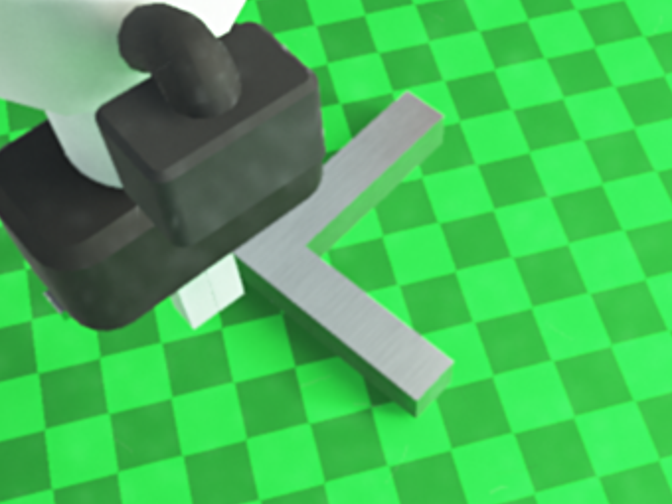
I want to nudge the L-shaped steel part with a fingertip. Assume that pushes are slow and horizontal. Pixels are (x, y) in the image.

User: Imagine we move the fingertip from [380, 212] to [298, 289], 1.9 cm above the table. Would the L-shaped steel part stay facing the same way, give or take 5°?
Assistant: Yes
